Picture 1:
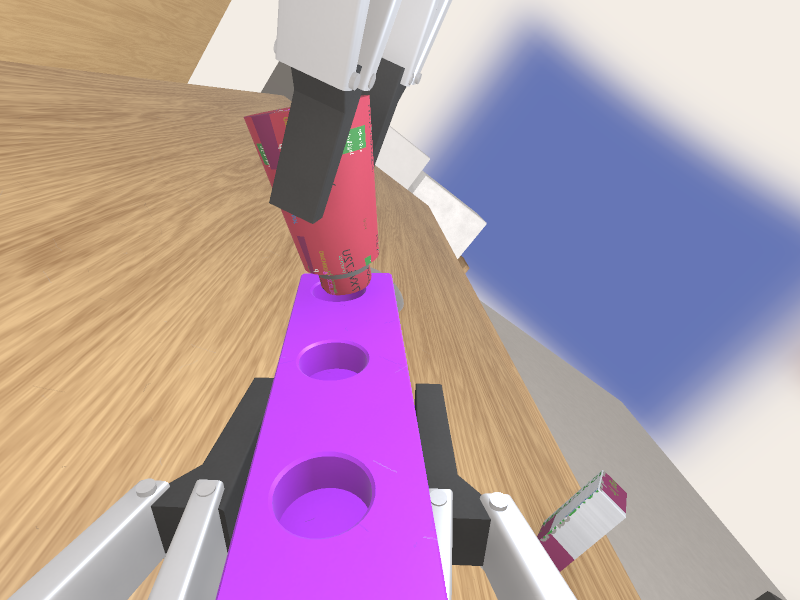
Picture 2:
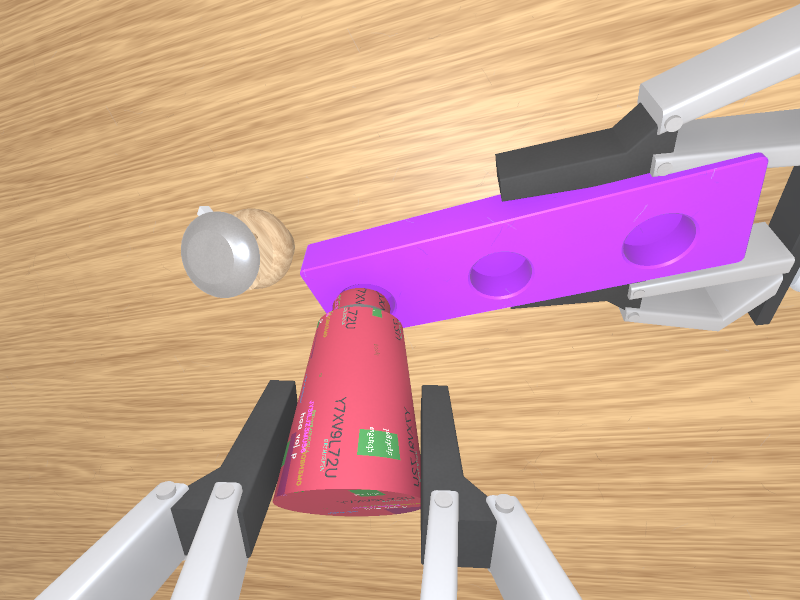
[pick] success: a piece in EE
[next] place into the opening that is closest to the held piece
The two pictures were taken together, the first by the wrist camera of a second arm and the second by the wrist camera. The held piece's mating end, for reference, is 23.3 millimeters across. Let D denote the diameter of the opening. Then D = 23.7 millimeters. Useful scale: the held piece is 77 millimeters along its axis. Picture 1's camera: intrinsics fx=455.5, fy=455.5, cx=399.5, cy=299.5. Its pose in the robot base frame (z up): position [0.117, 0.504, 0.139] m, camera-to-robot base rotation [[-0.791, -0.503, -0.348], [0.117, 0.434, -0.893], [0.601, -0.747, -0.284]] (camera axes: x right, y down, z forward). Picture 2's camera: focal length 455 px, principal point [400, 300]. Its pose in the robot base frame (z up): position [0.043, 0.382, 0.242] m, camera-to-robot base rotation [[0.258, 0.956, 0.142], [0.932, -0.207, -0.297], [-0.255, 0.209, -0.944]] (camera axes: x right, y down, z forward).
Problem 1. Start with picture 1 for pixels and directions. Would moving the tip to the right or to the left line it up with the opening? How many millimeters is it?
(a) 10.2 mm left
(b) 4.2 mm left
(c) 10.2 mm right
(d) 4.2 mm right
b
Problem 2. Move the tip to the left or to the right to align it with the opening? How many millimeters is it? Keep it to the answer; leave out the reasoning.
4.2 mm left
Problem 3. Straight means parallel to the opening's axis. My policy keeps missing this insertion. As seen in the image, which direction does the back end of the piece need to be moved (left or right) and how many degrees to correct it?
Right, 10.3 degrees
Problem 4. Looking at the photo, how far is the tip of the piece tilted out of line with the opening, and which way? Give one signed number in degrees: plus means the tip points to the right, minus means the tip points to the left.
10.3°
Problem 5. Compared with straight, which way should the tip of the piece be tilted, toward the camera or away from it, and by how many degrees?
Away from the camera, 1.7°
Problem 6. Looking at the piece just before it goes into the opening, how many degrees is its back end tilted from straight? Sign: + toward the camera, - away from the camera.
-1.7°
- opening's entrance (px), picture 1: [338, 289]
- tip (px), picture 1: [347, 284]
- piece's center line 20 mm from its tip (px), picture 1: [338, 243]
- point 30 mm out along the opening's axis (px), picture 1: [336, 226]
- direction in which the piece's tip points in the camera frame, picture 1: [0.15, 0.89, 0.44]
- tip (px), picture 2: [361, 302]
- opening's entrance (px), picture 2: [366, 305]
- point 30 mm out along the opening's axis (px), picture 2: [359, 364]
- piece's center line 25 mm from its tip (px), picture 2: [358, 357]
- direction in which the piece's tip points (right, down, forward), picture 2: [0.00, -0.83, 0.55]
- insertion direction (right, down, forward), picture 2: [0.04, -0.72, 0.69]
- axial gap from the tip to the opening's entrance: 2.0 mm
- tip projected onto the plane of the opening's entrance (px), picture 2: [362, 299]
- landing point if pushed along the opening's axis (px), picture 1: [347, 288]
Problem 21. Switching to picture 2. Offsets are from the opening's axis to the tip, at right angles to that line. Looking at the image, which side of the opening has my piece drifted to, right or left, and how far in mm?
Left, 2.2 mm
